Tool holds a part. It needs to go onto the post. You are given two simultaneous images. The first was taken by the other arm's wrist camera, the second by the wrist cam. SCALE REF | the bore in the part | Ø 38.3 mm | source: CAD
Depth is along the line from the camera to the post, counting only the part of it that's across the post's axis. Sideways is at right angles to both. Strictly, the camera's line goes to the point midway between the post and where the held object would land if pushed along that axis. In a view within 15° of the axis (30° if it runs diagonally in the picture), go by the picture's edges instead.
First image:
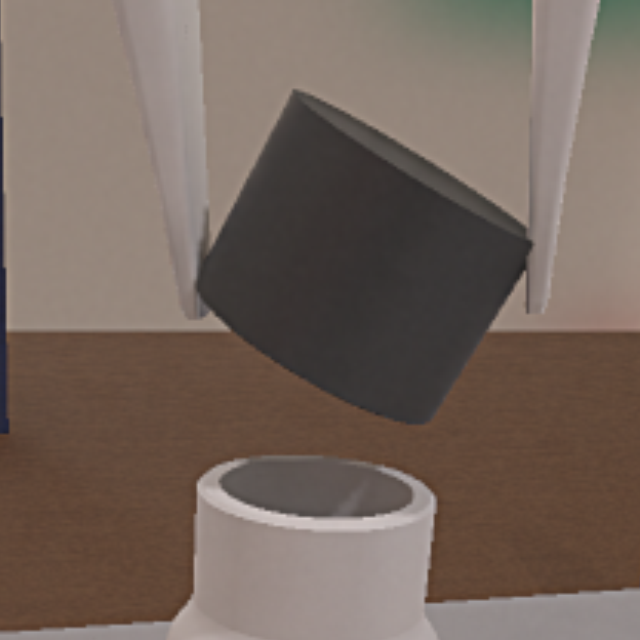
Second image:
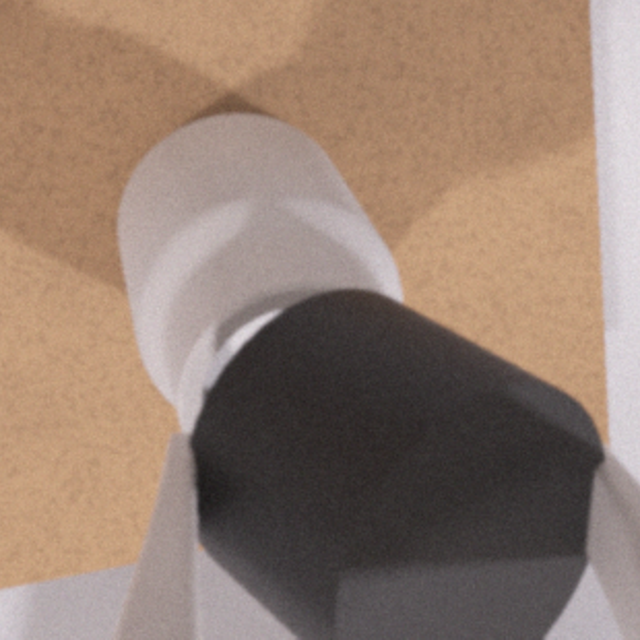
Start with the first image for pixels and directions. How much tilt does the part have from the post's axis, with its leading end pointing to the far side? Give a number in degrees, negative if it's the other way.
2
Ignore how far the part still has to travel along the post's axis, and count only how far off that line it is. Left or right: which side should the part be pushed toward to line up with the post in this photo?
right
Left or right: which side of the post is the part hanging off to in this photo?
left
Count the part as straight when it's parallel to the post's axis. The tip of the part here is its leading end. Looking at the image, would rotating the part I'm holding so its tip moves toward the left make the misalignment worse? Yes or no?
Yes
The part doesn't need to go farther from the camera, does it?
No, it doesn't.
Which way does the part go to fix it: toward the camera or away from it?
Toward the camera, 6.1 mm.
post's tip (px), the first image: [316, 487]
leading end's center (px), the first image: [315, 349]
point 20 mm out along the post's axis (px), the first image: [326, 355]
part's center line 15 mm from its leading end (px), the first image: [365, 260]
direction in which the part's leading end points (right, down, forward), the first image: [-0.49, 0.78, 0.40]
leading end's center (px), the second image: [315, 435]
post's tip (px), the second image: [302, 398]
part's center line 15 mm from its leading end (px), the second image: [391, 490]
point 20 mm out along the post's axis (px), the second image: [333, 475]
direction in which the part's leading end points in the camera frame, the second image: [-0.53, -0.27, 0.81]
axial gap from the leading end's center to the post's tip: 1.96 cm
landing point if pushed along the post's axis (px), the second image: [287, 363]
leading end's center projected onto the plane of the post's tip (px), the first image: [306, 474]
